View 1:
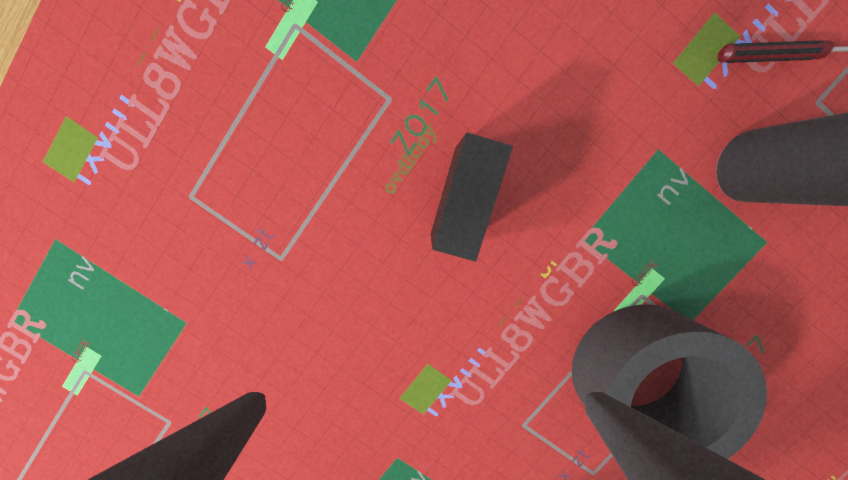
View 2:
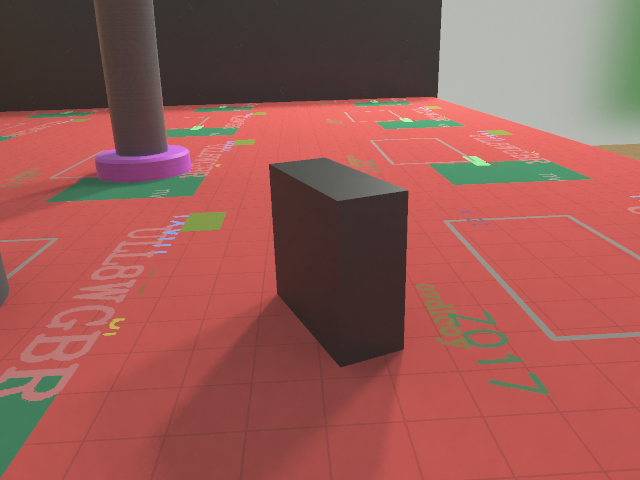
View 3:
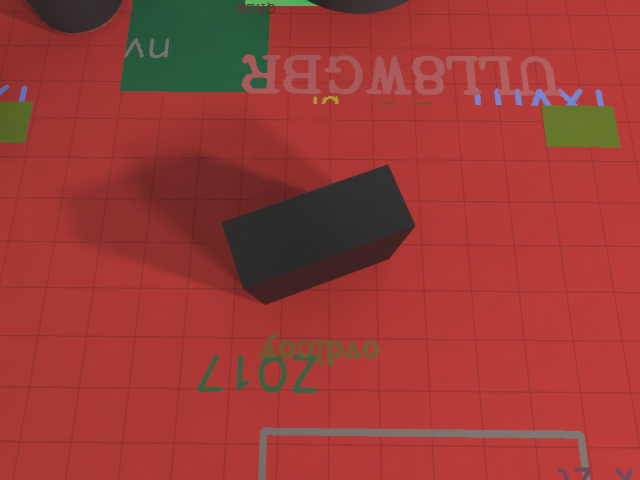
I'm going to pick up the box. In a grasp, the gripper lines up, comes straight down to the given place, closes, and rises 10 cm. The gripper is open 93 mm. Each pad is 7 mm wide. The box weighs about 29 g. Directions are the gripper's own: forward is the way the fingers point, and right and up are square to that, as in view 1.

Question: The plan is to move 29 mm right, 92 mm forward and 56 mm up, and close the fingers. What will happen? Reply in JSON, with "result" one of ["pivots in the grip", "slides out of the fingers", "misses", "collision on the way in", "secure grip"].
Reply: {"result": "misses"}
